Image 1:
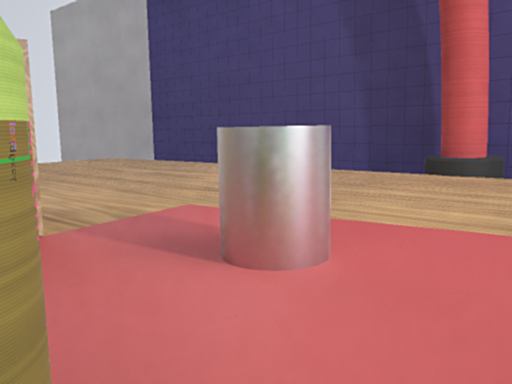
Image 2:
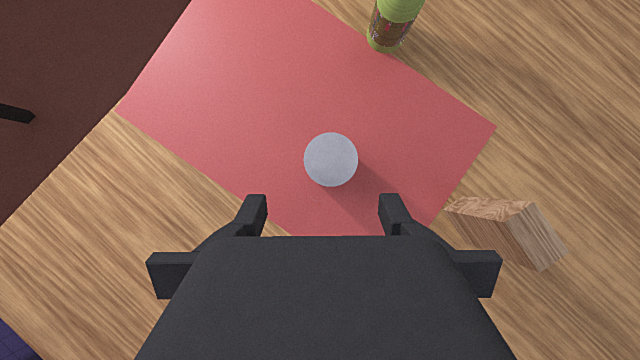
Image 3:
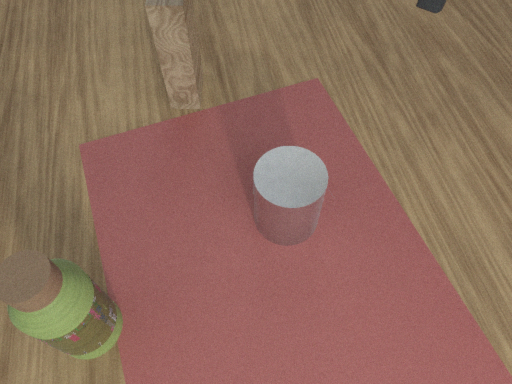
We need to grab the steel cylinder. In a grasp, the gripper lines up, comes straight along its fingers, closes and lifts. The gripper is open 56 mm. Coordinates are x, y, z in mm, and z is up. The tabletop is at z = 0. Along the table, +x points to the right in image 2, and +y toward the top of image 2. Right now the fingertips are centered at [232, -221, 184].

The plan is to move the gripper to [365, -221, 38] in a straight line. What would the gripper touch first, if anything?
The tall block
